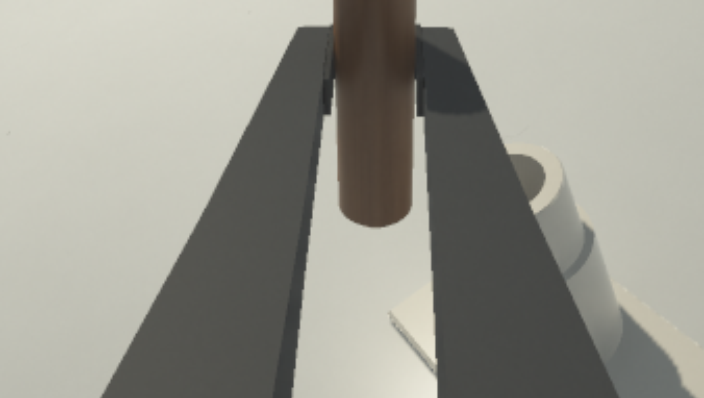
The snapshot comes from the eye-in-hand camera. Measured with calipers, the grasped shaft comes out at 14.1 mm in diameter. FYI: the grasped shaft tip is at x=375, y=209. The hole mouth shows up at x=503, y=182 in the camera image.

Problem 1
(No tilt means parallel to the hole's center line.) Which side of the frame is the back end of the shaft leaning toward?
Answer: Right

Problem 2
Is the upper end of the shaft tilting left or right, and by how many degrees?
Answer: Right, 19 degrees

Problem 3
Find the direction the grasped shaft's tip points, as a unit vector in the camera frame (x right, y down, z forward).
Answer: [0.01, 0.89, 0.45]

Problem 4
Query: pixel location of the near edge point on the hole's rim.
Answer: x=517, y=209

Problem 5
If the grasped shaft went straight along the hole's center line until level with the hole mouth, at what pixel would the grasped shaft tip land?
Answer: x=394, y=251

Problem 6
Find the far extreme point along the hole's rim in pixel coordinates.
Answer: x=490, y=158

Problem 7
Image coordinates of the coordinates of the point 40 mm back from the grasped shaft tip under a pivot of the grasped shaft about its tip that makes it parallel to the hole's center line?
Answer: x=296, y=39

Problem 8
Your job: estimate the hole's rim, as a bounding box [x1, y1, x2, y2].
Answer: [462, 153, 545, 213]

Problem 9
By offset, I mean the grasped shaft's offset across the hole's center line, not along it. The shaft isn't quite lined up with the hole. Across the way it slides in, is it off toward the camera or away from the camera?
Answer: toward

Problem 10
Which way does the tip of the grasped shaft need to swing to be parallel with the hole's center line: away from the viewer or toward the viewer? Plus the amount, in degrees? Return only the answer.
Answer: toward, 3°

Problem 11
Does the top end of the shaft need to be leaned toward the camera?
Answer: No

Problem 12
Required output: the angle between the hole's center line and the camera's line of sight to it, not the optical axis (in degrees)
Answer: 50°
